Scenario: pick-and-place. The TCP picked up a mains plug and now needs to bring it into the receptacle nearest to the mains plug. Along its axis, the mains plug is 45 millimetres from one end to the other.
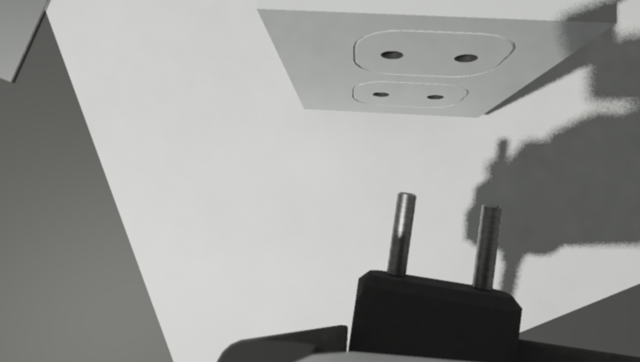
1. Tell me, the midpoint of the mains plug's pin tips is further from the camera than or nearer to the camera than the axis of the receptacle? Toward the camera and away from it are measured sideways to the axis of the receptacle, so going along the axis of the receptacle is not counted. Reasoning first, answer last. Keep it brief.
Tip at (449, 199), receptacle at (428, 56)
Gap along the axis ≈ 36.8 mm
Pushed straight in, it lands at (455, 40)
Its miss has a component of 15.4 px nearer to the camera
Scale that way ≈ 1.54 px/mm
Offset = 15.4 / 1.54 = 10.0 mm
=> nearer

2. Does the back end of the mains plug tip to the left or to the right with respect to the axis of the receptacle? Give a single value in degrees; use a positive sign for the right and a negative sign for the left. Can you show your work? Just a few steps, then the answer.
Tip at (449, 199)
30 mm back along its center line: (431, 333)
If it were straight, that would be at (443, 335)
The difference has a component of 12.2 px to the left
At about 4.71 px/mm, that's 12.2 / 4.71 = 2.6 mm
Its back end leans asin(2.6 / 30) = 5° that way, so its tip points to the right
=> -5

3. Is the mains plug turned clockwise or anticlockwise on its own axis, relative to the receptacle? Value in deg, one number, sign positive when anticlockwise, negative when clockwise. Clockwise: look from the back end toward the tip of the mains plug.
+1

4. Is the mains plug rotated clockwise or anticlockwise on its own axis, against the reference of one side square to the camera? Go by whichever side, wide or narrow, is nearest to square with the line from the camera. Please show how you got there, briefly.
Across its tip, its midline runs from (398, 191) to (501, 206)
Square to the camera, that would run from (398, 192) to (504, 206)
So it's rolled about 12° clockwise
=> clockwise
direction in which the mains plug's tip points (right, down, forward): [0.15, -0.99, 0.06]
